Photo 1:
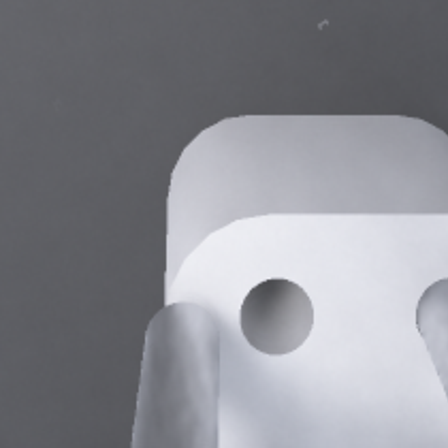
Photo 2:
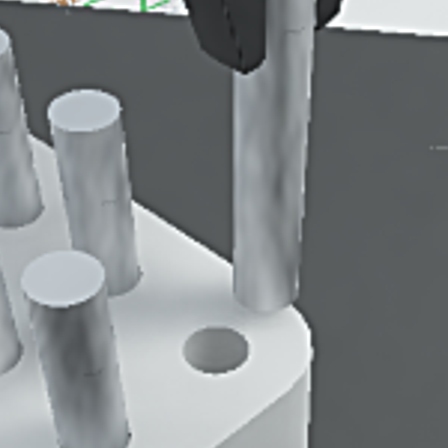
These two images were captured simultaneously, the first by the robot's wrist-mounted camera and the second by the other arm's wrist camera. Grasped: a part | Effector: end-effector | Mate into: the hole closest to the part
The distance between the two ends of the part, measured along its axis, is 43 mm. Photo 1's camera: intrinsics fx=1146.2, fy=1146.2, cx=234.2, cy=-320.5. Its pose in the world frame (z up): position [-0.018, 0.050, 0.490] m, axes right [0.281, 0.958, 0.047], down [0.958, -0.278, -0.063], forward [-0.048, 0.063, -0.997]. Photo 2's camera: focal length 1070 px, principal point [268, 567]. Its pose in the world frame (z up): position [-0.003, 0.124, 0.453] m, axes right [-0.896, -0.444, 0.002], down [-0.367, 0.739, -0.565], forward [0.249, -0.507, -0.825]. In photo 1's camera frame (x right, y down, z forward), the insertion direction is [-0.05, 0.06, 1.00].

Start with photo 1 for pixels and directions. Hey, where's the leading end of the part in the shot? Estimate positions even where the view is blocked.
[182, 340]
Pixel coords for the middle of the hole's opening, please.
[276, 316]
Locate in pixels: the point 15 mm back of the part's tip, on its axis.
[176, 421]
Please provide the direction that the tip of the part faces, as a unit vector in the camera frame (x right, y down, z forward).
[-0.01, 0.06, 1.00]
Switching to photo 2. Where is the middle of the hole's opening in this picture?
[216, 349]
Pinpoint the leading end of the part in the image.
[265, 291]
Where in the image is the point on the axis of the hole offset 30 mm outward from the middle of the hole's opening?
[204, 123]
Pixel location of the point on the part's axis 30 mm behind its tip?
[273, 54]
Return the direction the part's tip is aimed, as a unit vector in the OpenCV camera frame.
[-0.03, 0.59, 0.81]
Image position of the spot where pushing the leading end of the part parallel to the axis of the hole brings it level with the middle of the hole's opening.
[265, 301]
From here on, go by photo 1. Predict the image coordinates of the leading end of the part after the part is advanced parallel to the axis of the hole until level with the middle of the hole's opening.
[182, 332]
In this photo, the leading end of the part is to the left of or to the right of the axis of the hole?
left
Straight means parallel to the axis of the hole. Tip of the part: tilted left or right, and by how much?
Right by 2.1°
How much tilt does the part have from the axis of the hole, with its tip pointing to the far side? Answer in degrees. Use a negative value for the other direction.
0.3
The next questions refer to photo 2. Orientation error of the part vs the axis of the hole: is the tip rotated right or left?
left
